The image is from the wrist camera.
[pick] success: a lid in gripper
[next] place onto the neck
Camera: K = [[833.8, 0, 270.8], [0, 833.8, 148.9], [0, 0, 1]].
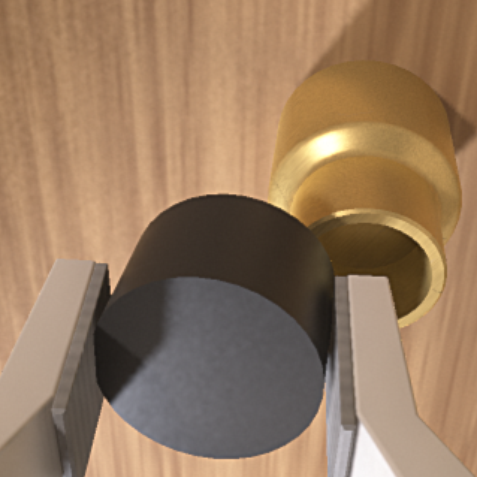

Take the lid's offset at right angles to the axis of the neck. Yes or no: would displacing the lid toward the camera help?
No
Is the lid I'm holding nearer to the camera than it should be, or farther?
It's nearer than it should be.
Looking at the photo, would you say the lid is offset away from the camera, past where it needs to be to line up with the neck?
No
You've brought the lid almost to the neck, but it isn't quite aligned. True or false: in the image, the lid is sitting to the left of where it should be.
True
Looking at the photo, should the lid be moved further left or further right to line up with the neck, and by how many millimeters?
Further right, 22.4 mm
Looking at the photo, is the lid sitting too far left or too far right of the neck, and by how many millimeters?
Too far left, 22.4 mm
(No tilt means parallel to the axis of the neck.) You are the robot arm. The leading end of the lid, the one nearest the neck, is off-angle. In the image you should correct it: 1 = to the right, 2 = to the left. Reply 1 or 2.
2
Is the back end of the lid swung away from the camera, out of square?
No
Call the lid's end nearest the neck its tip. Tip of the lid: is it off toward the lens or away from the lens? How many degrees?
Away from the lens, 3°
